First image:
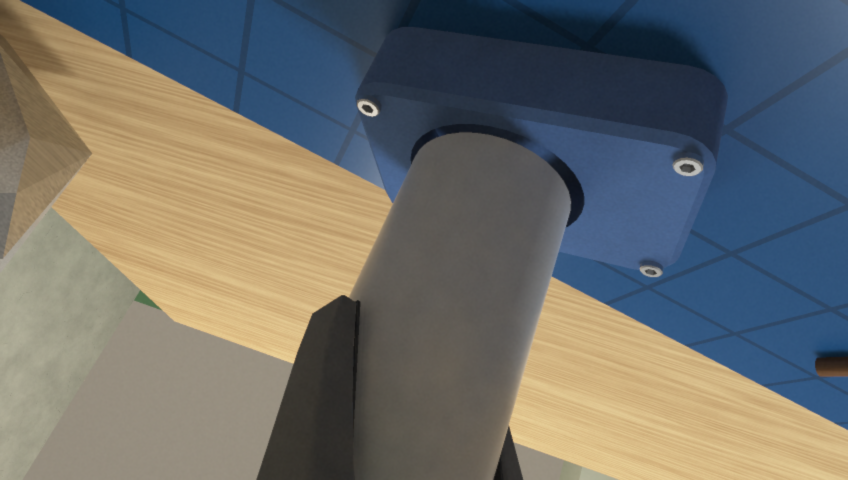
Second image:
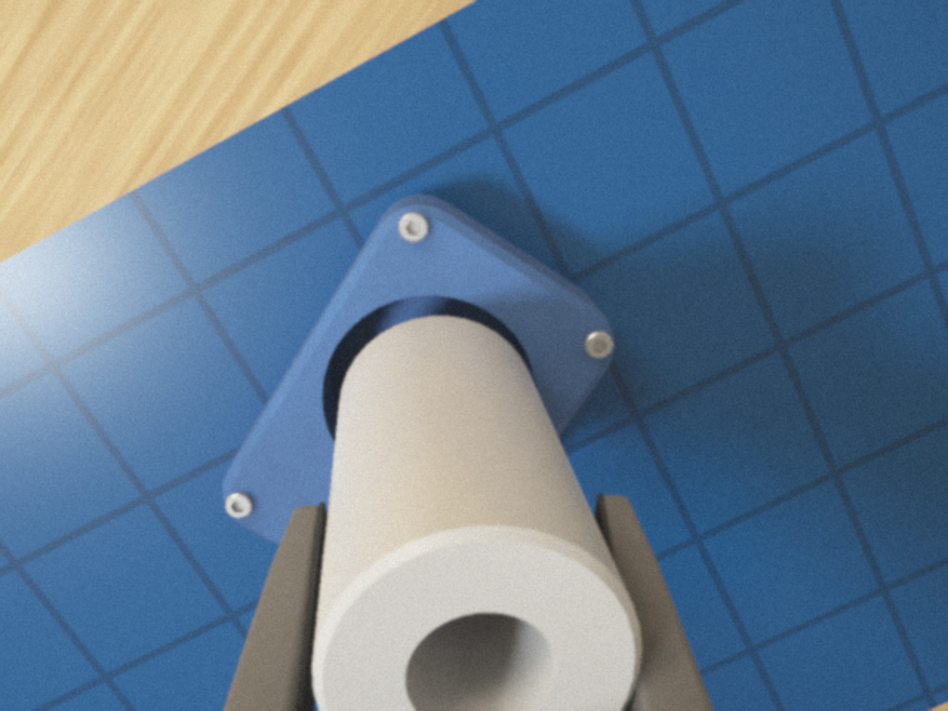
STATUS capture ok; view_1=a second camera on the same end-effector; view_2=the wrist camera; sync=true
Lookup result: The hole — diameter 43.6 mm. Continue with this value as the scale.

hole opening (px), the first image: [494, 185]
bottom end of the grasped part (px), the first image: [489, 191]
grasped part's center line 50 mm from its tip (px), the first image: [417, 382]
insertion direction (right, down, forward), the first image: [0.34, -0.83, 0.44]
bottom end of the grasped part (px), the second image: [438, 409]
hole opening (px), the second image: [430, 399]
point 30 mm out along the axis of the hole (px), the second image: [430, 461]
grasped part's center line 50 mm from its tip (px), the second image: [460, 548]
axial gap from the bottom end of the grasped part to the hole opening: 3.3 mm
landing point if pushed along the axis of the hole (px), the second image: [437, 403]
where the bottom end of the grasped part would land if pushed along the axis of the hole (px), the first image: [493, 180]

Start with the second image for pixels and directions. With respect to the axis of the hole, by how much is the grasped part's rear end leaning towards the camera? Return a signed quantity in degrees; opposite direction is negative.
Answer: -3

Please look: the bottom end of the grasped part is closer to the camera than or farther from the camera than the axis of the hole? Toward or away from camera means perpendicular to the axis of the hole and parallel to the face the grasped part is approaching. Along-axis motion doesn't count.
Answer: farther

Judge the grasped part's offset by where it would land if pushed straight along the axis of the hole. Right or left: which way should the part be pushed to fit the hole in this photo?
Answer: It should be pushed to the left.

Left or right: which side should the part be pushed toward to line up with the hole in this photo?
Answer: left
